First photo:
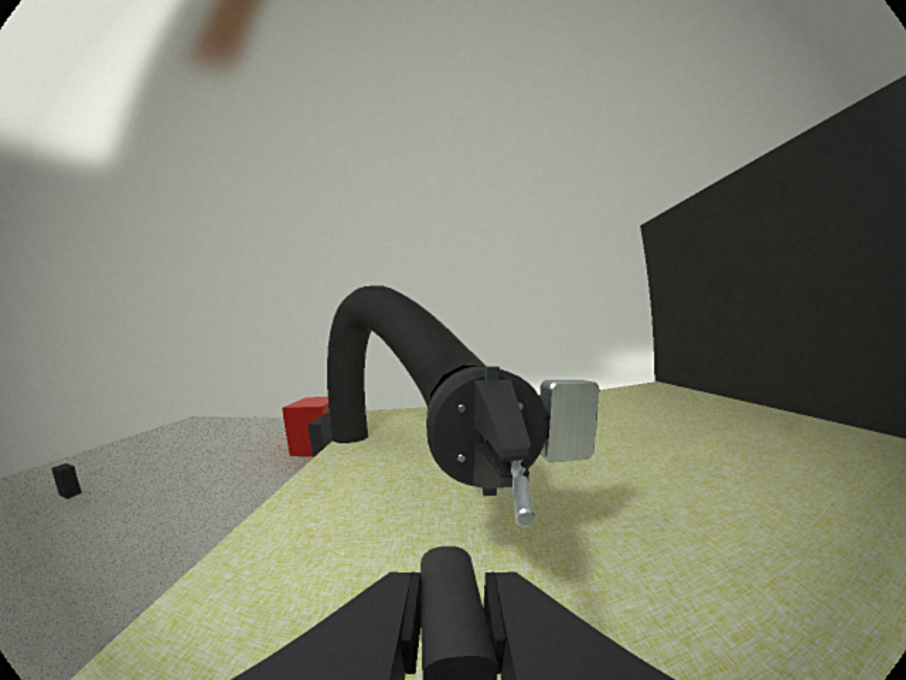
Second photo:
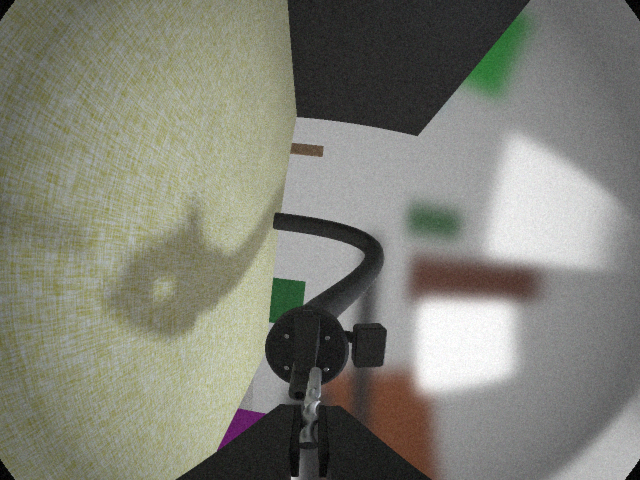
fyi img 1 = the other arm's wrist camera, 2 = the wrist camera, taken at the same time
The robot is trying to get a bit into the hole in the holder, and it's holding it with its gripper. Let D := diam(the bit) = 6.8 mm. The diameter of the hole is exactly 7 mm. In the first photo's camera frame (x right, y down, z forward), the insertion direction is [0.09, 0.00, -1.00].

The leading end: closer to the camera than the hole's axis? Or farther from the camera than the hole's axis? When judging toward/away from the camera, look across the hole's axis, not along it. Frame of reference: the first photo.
Closer
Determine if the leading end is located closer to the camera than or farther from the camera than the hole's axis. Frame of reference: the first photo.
Closer
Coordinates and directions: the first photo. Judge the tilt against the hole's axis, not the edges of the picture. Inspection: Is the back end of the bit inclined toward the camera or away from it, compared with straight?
The back end is inclined 6° away from the camera.
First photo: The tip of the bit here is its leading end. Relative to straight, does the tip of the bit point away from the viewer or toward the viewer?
toward
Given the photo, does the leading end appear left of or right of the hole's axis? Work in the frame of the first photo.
Right
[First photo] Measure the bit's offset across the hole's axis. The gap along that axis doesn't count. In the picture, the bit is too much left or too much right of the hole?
Too much right
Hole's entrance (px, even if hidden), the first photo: (445, 571)
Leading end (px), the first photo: (525, 518)
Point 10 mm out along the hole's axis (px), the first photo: (443, 552)
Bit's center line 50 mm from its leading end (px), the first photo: (518, 470)
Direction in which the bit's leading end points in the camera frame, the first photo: [-0.13, -0.04, -0.99]
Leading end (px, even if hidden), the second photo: (315, 371)
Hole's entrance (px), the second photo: (299, 395)
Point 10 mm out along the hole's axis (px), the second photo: (298, 404)
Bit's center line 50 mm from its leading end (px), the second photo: (311, 408)
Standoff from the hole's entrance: 11.3 mm
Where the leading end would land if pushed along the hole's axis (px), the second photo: (315, 363)
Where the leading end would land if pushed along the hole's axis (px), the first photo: (536, 536)
